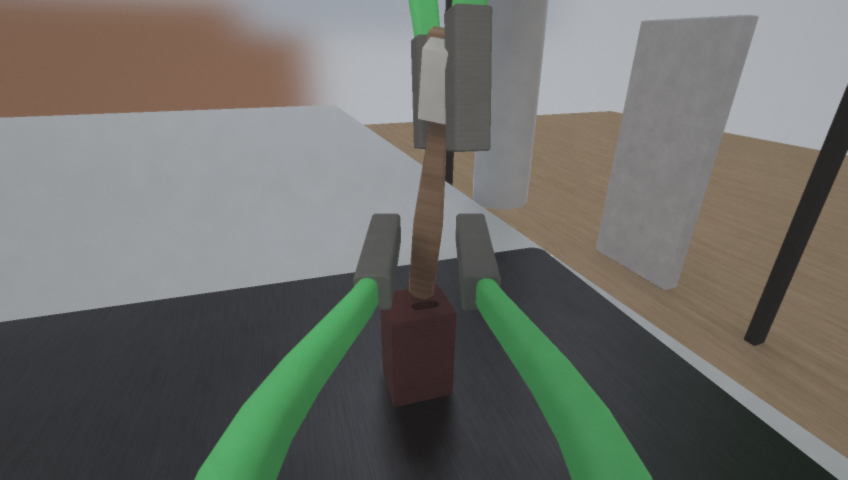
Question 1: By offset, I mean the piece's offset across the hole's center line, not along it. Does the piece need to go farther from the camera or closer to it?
Closer to the camera, by 4.8 mm.
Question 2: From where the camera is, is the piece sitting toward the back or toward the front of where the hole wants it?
back
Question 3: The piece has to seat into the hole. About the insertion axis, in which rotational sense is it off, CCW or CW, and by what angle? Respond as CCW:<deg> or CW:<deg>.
CW:31
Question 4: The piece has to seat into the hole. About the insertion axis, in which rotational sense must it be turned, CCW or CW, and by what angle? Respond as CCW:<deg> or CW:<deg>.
CCW:31
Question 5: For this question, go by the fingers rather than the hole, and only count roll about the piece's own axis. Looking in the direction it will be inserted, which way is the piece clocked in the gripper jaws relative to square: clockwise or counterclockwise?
Clockwise
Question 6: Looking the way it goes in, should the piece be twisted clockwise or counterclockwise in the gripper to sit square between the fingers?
It should be twisted counterclockwise in the gripper.
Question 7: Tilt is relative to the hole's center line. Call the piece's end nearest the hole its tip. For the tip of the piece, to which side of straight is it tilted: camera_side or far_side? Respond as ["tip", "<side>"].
["tip", "far_side"]
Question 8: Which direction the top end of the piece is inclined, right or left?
It is inclined to the right.
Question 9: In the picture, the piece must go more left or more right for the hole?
More right
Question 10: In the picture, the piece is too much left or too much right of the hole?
Too much left
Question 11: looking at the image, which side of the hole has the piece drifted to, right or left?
left
